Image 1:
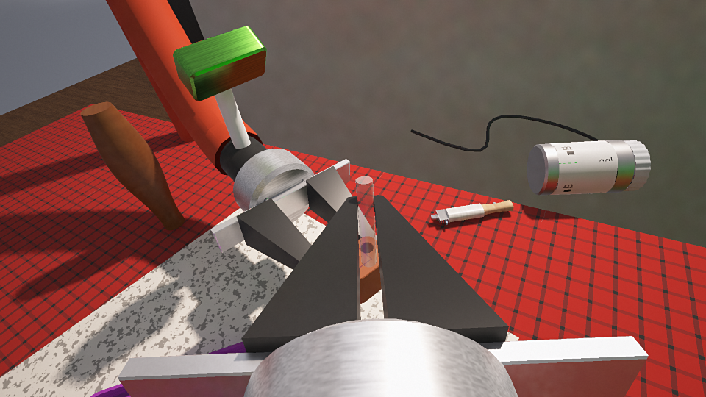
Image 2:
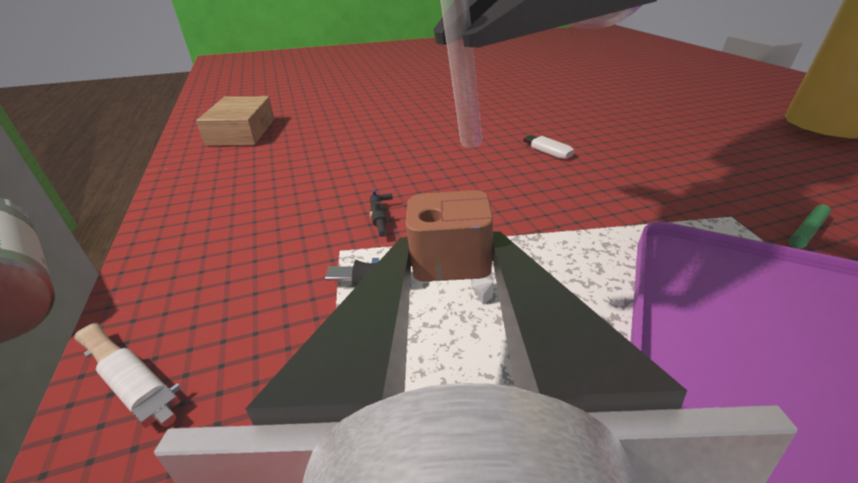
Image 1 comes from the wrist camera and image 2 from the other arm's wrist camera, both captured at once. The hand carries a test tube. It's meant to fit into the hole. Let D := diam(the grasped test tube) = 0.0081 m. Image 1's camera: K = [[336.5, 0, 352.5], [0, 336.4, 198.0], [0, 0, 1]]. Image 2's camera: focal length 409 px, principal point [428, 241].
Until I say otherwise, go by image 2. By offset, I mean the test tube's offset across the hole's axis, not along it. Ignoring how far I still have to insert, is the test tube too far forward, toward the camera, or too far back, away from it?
It's too far back.
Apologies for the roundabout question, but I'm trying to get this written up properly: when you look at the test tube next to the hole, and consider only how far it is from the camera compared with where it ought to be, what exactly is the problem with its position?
It's too far from the camera
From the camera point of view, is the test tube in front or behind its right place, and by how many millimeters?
Behind, 21.6 mm
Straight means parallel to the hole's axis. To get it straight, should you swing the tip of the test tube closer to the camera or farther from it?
closer
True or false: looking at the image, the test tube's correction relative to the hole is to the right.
False
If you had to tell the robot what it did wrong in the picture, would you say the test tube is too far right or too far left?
I'd say it's too far right.
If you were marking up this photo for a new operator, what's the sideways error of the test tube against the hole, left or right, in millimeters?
Right, 16.5 mm
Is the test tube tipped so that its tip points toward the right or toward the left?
Its tip points toward the right.
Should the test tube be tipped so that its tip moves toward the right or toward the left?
Its tip should move toward the left.
